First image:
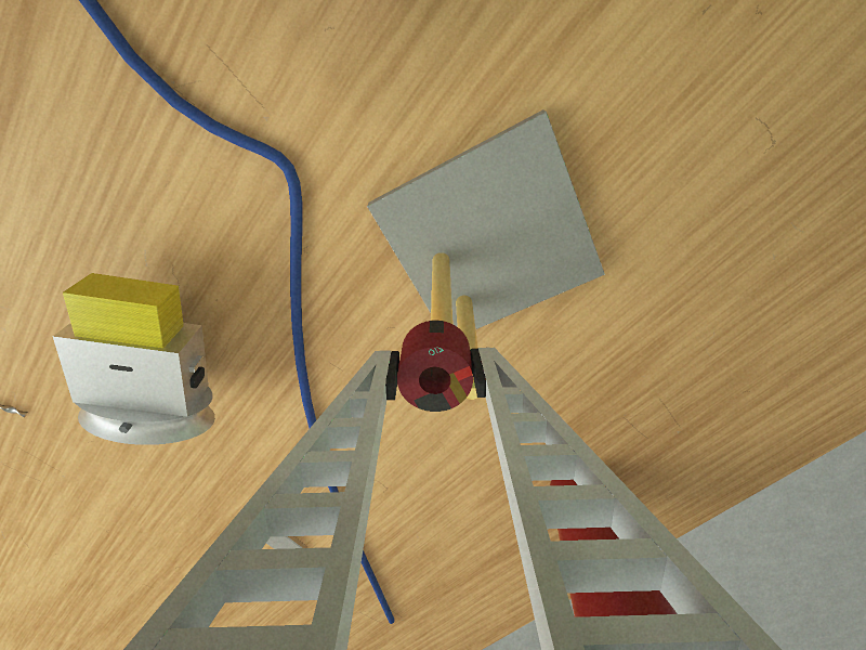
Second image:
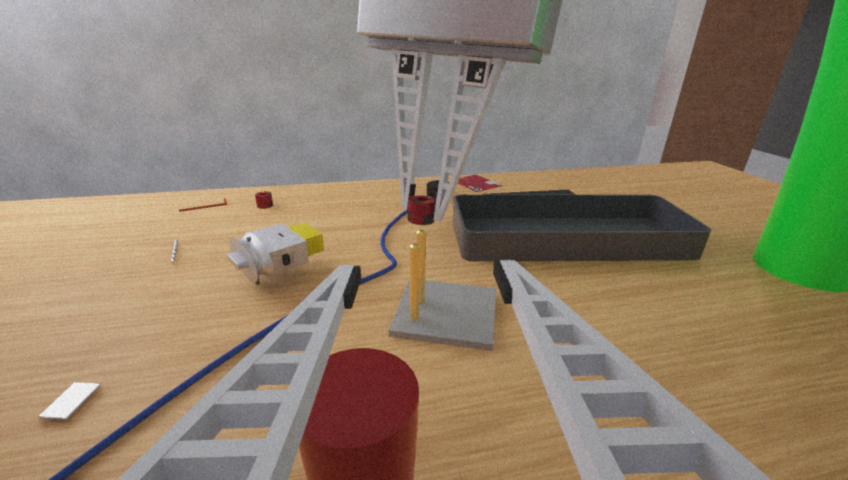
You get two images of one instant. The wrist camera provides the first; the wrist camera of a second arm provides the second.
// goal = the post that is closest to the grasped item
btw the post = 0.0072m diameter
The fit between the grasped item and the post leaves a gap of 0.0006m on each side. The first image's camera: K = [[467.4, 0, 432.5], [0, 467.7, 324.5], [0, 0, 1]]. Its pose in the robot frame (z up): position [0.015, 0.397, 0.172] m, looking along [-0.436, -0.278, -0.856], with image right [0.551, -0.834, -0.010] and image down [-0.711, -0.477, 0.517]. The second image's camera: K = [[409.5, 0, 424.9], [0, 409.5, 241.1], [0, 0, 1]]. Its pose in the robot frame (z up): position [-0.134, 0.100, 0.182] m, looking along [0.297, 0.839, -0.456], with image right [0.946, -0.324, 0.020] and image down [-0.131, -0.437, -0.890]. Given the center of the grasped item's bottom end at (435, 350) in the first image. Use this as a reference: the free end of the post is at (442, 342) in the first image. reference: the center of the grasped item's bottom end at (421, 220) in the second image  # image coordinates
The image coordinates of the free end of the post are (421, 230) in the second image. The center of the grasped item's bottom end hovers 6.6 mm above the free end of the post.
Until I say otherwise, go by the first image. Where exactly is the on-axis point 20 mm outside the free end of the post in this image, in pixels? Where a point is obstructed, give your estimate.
(442, 384)
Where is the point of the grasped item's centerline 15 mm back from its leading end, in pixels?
(434, 378)
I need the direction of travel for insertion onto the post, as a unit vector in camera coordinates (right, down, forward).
[0.01, -0.52, 0.86]
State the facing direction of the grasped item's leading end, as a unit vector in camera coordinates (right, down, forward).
[0.02, -0.44, 0.90]
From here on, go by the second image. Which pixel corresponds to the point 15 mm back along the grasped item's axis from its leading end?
(422, 200)
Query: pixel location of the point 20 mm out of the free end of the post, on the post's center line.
(421, 204)
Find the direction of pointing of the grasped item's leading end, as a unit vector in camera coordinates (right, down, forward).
[-0.07, 0.92, 0.38]
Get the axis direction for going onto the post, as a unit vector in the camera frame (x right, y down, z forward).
[-0.02, 0.89, 0.46]
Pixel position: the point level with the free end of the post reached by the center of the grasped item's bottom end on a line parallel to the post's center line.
(420, 229)
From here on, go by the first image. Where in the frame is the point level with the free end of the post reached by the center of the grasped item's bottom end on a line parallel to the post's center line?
(436, 337)
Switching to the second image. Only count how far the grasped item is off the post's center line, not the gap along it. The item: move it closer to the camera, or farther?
Closer
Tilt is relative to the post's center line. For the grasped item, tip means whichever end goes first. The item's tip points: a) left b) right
a
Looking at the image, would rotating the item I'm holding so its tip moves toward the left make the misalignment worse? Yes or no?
Yes
